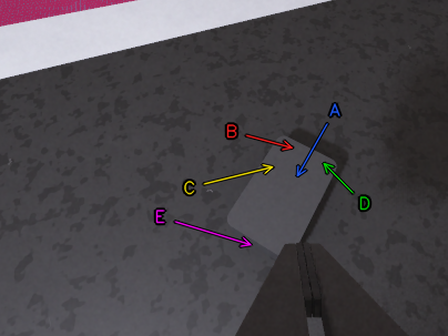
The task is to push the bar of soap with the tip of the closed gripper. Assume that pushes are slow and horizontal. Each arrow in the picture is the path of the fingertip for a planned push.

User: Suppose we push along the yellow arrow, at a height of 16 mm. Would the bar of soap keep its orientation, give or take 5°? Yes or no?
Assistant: No
